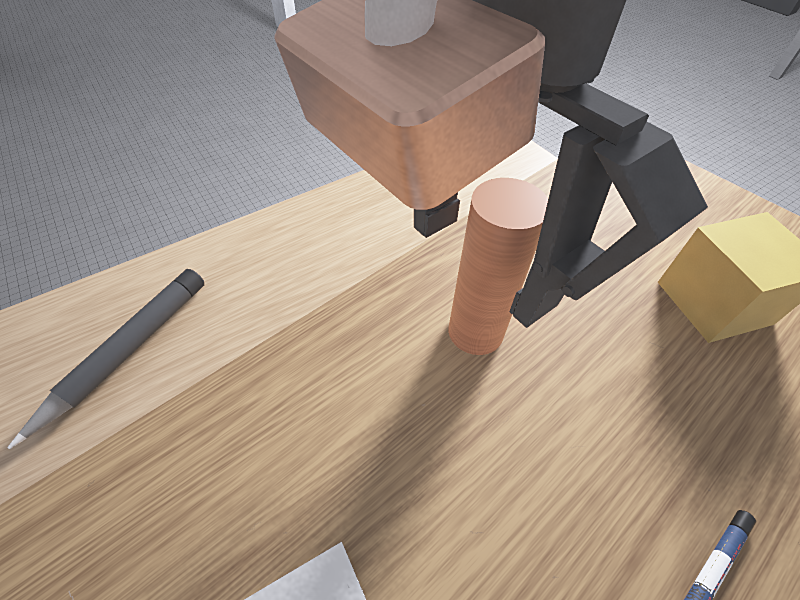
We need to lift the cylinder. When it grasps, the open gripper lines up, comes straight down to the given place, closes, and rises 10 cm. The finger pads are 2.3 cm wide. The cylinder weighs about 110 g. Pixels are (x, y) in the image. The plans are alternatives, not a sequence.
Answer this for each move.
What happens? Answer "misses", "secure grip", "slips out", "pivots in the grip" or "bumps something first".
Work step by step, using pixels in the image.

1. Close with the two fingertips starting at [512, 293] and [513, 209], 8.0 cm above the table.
Way in: clear.
The fingers overlap it by 3.0 cm from their tips.
Width at the pads: 3.6 cm
Once gripped, the pads press on it head-on.
Weight: about 110 g
Center of mass: [490, 277], 0.9 cm horizontally from the middle of where it's gripped
The pads can hold that.
Answer: secure grip

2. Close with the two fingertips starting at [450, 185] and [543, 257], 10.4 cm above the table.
Way in: clear.
The fingers overlap it by 0.6 cm from their tips.
Width at the pads: 3.6 cm
Once gripped, the pads press on it head-on.
Weight: about 110 g
Center of mass: [490, 277], 0.8 cm horizontally from the middle of where it's gripped
The pads can hold that.
Answer: secure grip

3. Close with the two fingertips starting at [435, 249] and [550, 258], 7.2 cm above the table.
Way in: clear.
The fingers overlap it by 3.8 cm from their tips.
Width at the pads: 3.6 cm
Once gripped, the pads press on it head-on.
Weight: about 110 g
Center of mass: [490, 277], 0.3 cm horizontally from the middle of where it's gripped
The pads can hold that.
Answer: secure grip

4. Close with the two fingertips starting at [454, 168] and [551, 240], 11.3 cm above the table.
Way in: clear.
Between the pads: nothing. They close 0.3 cm short of it.
Answer: misses

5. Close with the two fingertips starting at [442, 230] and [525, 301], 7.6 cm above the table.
Way in: clear.
The fingers overlap it by 3.4 cm from their tips.
Width at the pads: 3.6 cm
Once gripped, the pads press on it about 5° from head-on.
Weight: about 110 g
Center of mass: [490, 277], 1.1 cm horizontally from the middle of where it's gripped
The pads can hold that.
Answer: secure grip

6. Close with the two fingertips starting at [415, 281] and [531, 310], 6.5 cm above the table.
Way in: clear.
The fingers overlap it by 4.5 cm from their tips.
They meet a corner or a slope.
That's too steep for friction to hold.
Answer: slips out

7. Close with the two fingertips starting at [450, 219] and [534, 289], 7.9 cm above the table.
Way in: clear.
The fingers overlap it by 3.1 cm from their tips.
Width at the pads: 3.6 cm
Once gripped, the pads press on it head-on.
Weight: about 110 g
Center of mass: [490, 277], 0.7 cm horizontally from the middle of where it's gripped
The pads can hold that.
Answer: secure grip

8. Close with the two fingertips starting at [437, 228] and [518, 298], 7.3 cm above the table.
Way in: clear.
The fingers overlap it by 3.6 cm from their tips.
Width at the pads: 3.6 cm
Once gripped, the pads press on it about 5° from head-on.
Weight: about 110 g
Center of mass: [490, 277], 1.1 cm horizontally from the middle of where it's gripped
The pads can hold that.
Answer: secure grip
